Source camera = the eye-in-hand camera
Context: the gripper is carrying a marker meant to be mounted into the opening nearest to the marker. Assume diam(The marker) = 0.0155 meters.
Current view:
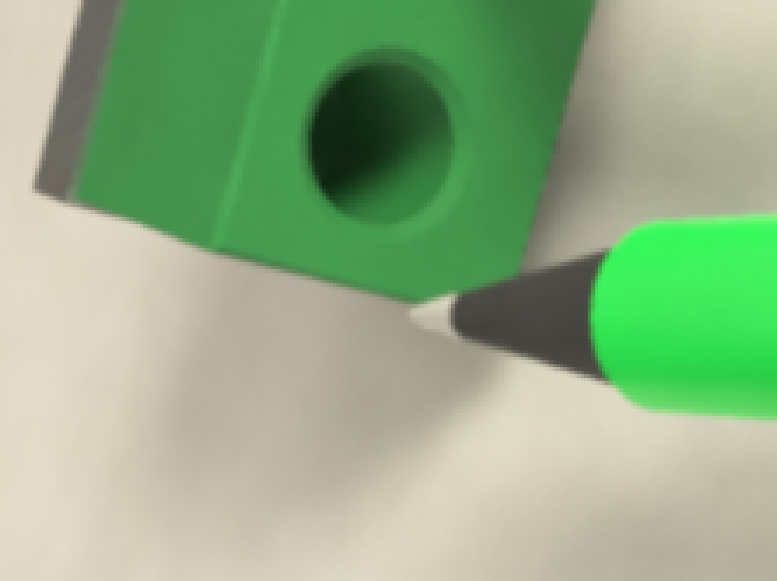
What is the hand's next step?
Tilt the marker's back end 11 degrees down in the image and 2 degrees toward the camera, pivoting on its leading end. Shift the marker 15.2 mm up in the image and 3.4 mm toward the camera. Then slide it straight in.
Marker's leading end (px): (415, 315)
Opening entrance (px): (389, 146)
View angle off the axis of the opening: 28 degrees
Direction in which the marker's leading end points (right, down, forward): [-0.67, -0.05, 0.74]

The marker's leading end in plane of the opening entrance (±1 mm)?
No
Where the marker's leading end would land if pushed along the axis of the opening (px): (377, 300)
